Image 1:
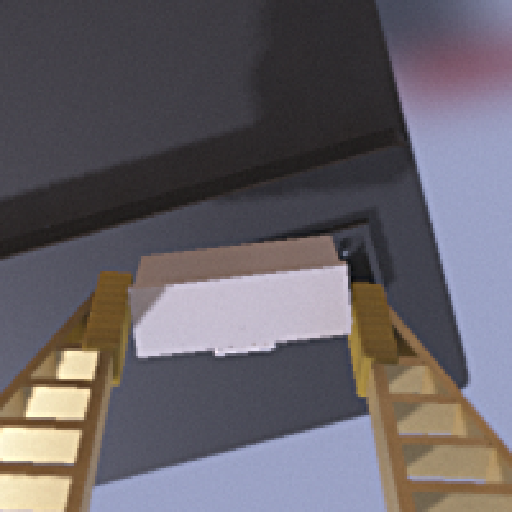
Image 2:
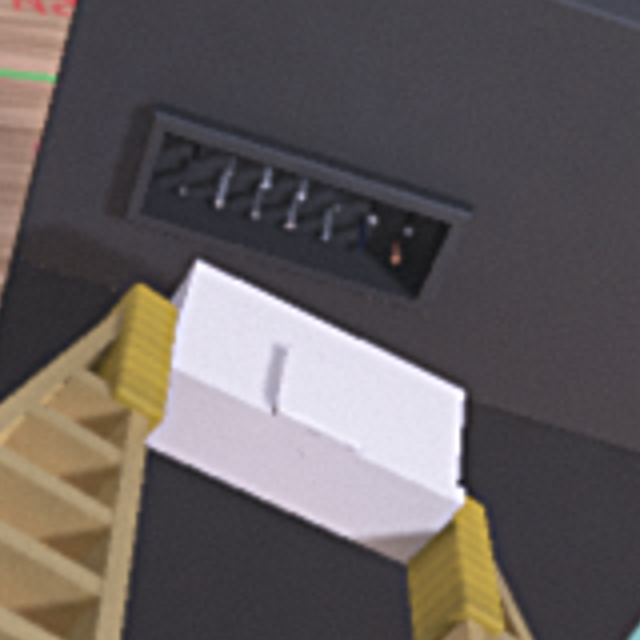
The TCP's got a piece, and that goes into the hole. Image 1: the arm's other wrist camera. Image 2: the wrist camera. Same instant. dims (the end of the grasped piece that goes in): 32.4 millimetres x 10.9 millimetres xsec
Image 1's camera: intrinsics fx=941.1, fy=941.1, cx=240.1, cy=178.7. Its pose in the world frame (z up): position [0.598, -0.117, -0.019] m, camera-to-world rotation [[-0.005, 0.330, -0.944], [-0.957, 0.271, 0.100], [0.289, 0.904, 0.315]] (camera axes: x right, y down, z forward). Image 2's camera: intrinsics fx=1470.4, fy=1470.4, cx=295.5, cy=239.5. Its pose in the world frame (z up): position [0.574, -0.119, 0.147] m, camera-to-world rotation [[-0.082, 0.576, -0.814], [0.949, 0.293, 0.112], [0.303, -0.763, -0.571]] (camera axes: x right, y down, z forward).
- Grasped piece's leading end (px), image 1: [239, 274]
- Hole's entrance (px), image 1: [283, 284]
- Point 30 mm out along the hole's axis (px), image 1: [293, 368]
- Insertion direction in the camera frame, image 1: [-0.01, -0.33, 0.95]
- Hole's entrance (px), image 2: [294, 218]
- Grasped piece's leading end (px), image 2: [309, 356]
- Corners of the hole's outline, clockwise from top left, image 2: [165, 130], [453, 223], [416, 301], [139, 213]
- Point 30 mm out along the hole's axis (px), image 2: [263, 397]
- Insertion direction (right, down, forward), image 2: [0.10, -0.57, 0.82]
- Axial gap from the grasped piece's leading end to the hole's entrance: 10.9 mm
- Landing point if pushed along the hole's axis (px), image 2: [318, 295]
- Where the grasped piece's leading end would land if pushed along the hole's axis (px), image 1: [239, 249]
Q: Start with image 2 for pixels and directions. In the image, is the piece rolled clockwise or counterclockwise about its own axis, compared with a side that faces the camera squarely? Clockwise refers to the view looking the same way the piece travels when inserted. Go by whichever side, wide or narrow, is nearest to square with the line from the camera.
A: Clockwise
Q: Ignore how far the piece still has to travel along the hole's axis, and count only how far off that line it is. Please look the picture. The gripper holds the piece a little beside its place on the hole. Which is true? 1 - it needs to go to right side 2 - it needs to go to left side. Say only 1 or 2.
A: 2
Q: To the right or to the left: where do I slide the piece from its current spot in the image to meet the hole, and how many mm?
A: To the left, 4.0 mm
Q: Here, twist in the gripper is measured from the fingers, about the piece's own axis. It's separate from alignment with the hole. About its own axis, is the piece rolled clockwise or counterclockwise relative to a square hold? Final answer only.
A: Counterclockwise
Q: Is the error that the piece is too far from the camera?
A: Yes
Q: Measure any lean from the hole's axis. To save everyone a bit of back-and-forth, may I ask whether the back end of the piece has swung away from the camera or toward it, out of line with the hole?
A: Away
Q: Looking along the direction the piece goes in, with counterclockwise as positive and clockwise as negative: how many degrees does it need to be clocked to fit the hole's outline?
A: 10°
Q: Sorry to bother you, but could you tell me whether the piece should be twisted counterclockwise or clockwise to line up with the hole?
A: Counterclockwise
